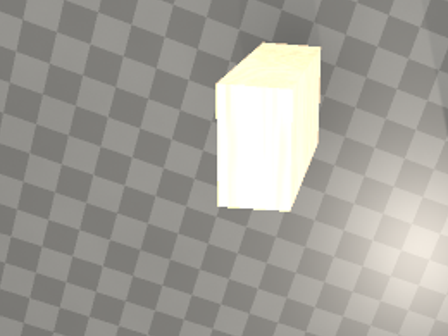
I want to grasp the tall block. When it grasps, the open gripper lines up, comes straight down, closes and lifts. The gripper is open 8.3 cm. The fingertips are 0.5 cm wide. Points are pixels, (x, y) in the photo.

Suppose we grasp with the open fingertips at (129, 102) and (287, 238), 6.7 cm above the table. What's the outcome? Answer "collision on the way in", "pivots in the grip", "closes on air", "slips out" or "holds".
slips out
